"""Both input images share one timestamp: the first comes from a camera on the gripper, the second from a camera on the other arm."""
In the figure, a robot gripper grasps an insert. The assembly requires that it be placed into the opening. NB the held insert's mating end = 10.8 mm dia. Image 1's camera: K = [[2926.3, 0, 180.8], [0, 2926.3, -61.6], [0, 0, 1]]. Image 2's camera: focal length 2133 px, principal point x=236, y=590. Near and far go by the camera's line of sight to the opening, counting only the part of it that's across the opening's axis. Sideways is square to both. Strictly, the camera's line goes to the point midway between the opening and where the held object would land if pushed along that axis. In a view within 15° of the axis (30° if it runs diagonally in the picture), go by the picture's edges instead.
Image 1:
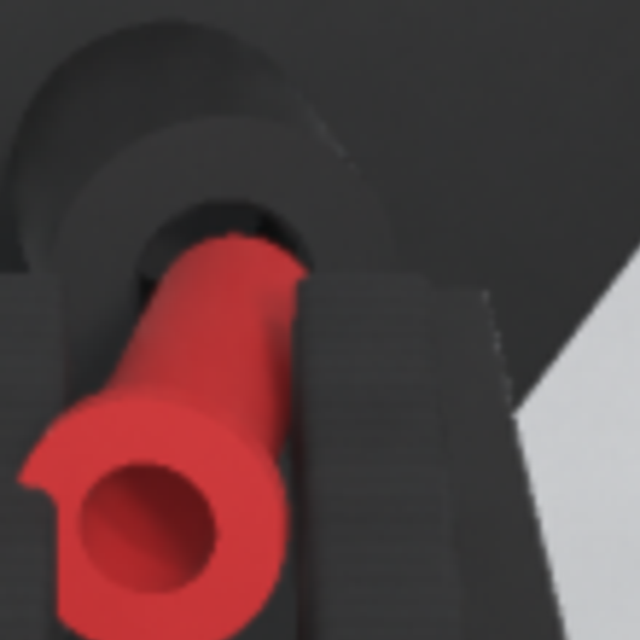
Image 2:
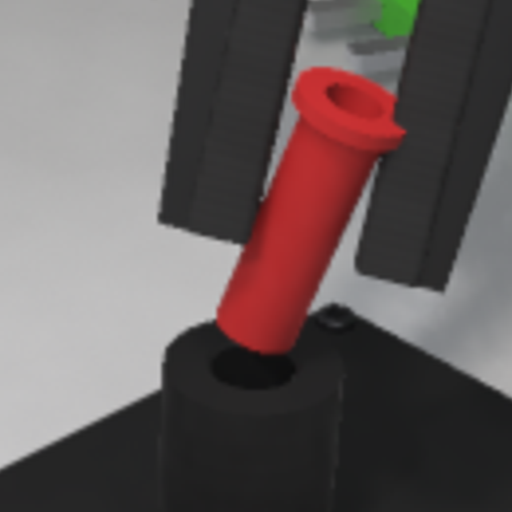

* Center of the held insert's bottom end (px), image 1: x=238, y=317
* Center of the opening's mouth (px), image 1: x=223, y=289
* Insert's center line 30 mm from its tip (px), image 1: x=159, y=500
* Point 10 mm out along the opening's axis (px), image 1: x=248, y=338
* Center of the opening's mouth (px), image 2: x=253, y=363
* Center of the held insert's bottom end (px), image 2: x=255, y=326
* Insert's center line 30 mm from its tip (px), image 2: x=342, y=128
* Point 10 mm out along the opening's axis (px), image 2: x=257, y=297
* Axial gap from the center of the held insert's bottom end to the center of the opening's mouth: 5.6 mm
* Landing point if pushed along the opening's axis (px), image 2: x=253, y=363
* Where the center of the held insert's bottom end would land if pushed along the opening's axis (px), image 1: x=224, y=289
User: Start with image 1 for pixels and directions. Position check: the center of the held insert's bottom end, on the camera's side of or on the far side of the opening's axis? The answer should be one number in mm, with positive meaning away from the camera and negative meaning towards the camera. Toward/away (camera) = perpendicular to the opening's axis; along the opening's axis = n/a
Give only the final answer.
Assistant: 0.1
